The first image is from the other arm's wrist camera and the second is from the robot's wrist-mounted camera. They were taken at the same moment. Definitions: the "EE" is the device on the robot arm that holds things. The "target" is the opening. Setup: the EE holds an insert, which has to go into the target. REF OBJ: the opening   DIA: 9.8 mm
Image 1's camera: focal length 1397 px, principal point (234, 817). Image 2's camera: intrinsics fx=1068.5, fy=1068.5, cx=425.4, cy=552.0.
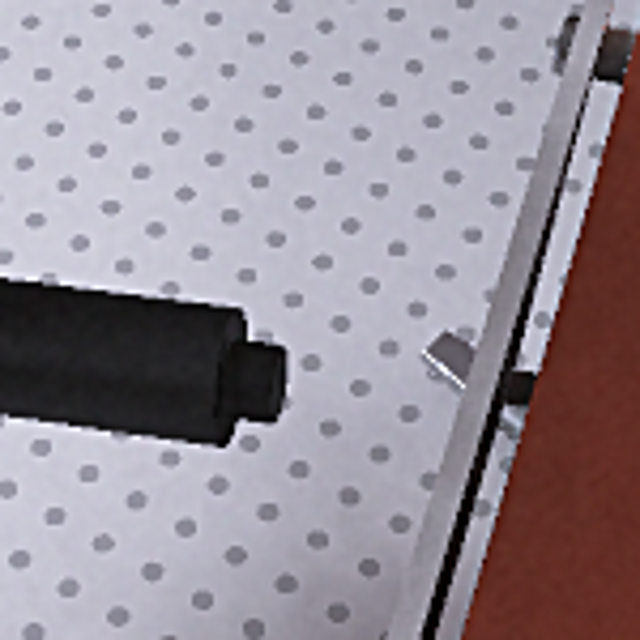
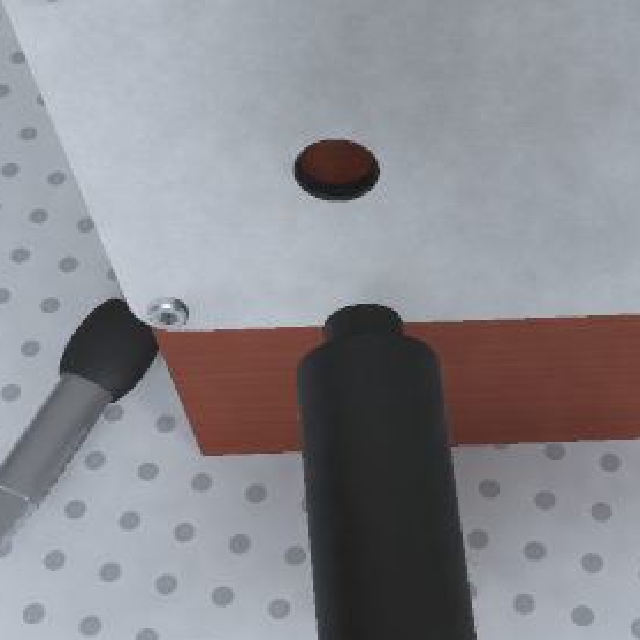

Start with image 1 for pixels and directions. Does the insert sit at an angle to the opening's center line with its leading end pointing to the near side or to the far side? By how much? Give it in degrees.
1° to the near side
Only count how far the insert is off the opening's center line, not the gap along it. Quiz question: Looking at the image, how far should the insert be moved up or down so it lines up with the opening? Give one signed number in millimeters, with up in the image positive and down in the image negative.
+2.0 mm
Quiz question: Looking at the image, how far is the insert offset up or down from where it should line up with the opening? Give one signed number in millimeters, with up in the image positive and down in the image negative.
-2.0 mm
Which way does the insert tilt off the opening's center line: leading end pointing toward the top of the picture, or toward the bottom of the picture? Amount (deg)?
6° up
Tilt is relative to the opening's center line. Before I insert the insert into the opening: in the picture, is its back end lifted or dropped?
Dropped
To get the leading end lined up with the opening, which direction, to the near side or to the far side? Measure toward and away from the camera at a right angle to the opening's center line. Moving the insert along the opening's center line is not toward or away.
far side
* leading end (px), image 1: (280, 385)
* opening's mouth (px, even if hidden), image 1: (472, 415)
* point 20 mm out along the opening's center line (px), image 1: (311, 375)
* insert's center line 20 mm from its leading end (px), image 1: (121, 364)
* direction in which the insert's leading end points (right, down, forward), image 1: [0.97, 0.18, -0.17]
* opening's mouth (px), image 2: (336, 171)
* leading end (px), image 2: (362, 324)
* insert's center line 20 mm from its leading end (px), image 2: (380, 484)
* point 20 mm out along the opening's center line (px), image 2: (338, 304)
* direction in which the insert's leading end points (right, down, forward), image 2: [-0.12, -0.94, 0.32]
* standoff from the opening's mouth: 23.1 mm
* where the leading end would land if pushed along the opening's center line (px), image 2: (358, 169)
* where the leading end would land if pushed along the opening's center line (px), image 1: (467, 432)
